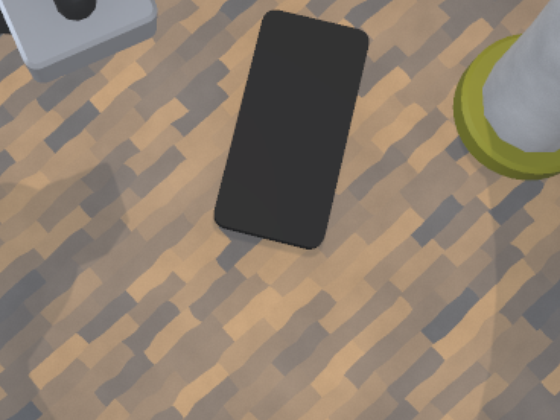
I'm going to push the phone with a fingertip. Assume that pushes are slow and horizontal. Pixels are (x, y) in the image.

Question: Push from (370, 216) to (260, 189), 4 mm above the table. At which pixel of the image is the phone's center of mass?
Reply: (292, 127)

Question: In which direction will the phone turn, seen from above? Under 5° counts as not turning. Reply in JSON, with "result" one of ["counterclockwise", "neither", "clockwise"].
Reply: {"result": "clockwise"}
